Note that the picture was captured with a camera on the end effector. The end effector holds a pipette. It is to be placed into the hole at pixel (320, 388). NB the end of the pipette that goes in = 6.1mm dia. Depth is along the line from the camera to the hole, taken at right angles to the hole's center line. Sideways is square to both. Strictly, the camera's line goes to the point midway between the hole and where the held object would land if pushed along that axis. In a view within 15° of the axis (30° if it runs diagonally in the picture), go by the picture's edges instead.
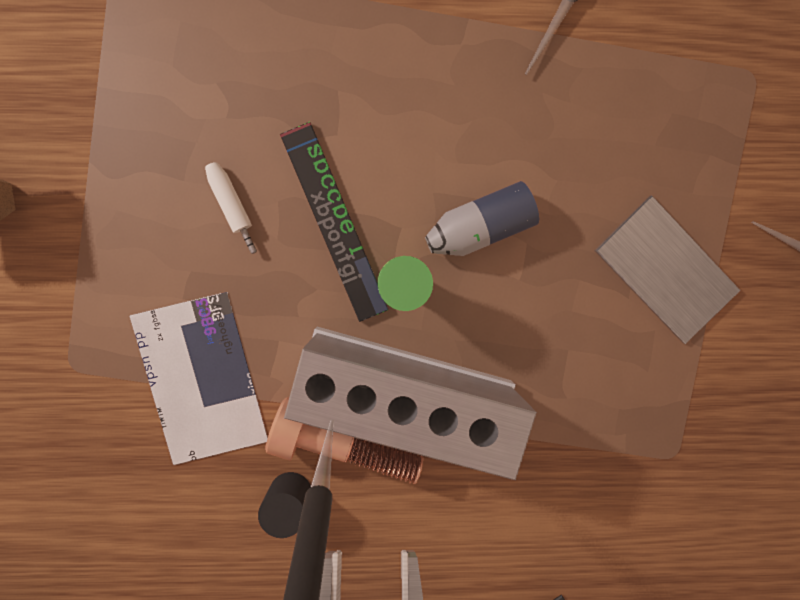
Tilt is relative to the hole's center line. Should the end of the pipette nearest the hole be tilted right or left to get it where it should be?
right

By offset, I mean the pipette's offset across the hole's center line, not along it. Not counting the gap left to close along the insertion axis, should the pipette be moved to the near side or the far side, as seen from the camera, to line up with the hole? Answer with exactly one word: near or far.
near

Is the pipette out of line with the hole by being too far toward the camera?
No

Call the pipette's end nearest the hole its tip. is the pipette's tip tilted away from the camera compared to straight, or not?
no

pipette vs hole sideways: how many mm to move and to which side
10 mm, left

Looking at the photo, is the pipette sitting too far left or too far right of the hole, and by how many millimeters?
Too far right, 10 mm

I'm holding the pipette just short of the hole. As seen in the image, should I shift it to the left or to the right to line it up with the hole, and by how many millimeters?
To the left, 10 mm
